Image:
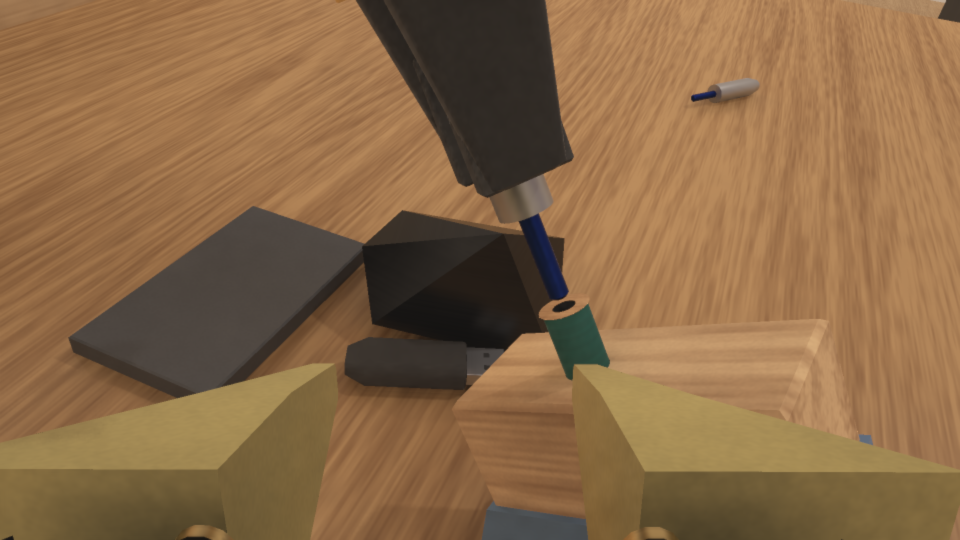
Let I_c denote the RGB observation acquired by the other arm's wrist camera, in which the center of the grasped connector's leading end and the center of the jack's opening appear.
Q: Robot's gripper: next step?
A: It's lined up and straight, so slide it straight in.
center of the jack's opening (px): [564, 306]
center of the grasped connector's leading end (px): [559, 297]
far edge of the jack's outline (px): [562, 302]
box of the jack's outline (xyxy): [552, 300, 575, 312]
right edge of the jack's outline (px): [575, 302]
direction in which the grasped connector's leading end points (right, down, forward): [0.37, 0.88, 0.30]
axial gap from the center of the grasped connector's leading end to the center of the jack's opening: 2 mm
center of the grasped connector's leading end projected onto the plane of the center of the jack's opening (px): [563, 306]
